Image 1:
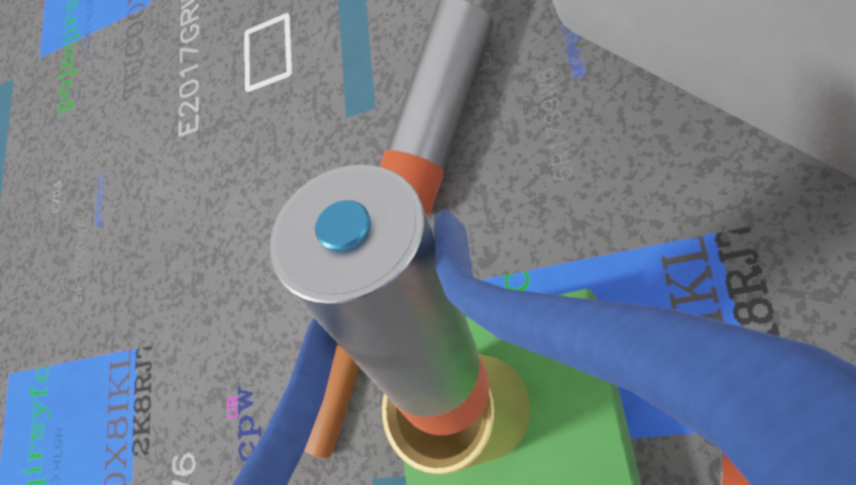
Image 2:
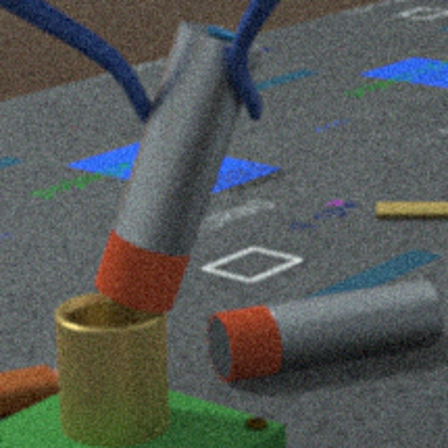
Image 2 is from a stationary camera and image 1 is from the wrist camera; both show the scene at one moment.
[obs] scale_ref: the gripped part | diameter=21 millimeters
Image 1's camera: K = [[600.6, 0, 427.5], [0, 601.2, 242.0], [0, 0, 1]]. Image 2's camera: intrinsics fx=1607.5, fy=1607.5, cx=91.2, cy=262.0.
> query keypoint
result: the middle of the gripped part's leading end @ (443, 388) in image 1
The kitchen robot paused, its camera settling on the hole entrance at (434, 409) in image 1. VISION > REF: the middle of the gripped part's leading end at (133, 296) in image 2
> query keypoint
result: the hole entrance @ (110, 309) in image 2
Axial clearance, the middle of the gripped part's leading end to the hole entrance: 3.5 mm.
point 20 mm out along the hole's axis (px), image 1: (395, 411)
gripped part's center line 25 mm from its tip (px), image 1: (419, 349)
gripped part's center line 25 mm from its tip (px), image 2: (163, 205)
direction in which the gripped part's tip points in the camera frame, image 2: [-0.30, 0.91, 0.29]
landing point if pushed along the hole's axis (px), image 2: (133, 308)
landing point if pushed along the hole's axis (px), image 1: (449, 388)
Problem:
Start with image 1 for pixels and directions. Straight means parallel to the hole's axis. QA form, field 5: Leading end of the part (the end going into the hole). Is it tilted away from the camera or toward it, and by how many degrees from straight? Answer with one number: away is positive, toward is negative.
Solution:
12°
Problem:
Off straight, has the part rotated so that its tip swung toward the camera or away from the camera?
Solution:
Away from the camera
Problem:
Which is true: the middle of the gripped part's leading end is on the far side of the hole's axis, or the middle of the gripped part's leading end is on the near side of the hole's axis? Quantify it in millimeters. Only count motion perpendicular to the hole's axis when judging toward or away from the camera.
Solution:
3.7 mm to the near side
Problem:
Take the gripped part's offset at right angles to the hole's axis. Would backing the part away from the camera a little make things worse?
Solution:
No
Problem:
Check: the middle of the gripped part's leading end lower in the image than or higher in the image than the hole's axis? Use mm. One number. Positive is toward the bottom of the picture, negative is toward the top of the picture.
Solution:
-4.7
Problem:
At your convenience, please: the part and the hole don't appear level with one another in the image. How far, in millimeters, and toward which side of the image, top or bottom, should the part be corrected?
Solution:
Toward the bottom, 4.7 mm
